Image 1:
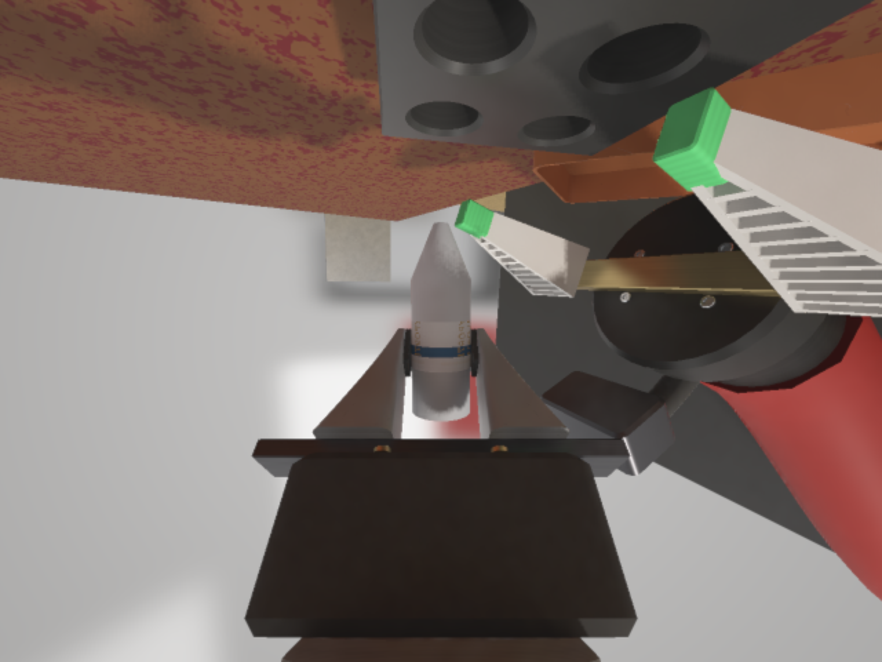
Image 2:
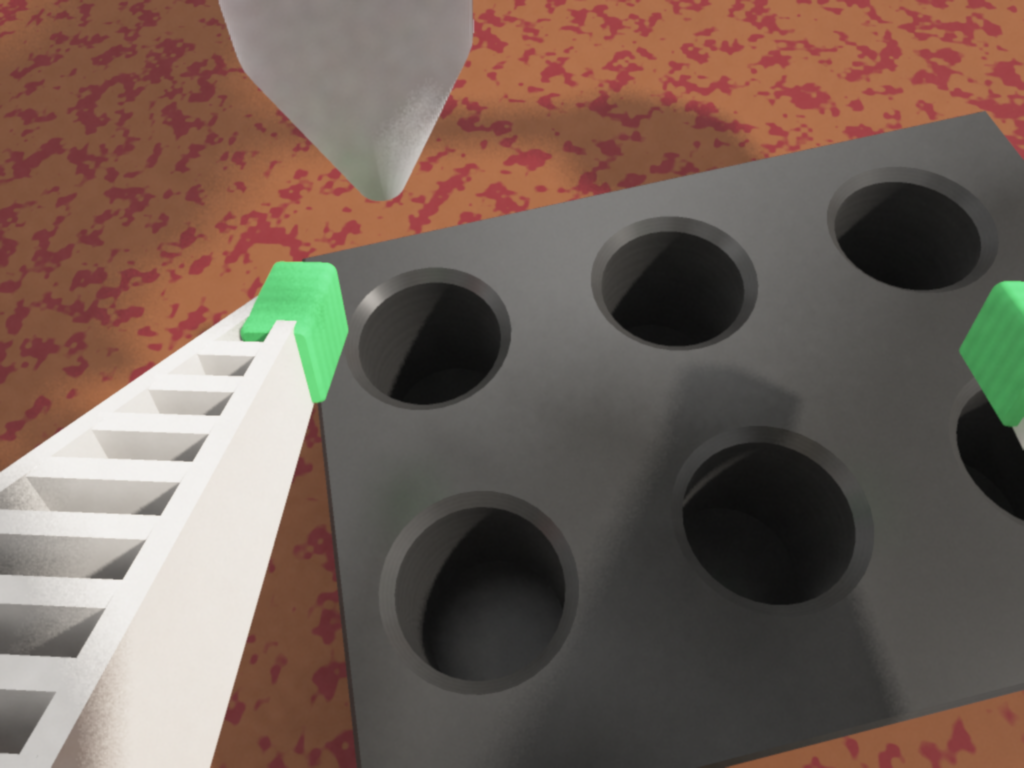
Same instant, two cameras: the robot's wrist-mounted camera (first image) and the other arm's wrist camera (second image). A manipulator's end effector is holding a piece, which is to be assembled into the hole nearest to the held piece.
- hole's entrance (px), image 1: (444, 121)
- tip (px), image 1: (440, 224)
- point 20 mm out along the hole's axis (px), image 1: (442, 176)
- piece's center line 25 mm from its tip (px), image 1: (440, 285)
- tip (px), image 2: (381, 183)
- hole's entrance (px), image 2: (427, 335)
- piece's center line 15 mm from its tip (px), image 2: (365, 90)
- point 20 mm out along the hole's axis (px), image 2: (406, 266)
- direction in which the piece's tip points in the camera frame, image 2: [-0.04, 0.48, 0.88]
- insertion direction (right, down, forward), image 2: [0.06, 0.47, 0.88]
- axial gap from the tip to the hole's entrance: 37.9 mm
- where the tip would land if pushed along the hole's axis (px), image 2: (427, 334)
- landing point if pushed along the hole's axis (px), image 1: (444, 121)
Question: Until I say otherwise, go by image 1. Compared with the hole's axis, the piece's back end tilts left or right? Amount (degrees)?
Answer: 2° right
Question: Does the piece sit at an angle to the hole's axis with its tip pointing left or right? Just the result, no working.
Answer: left
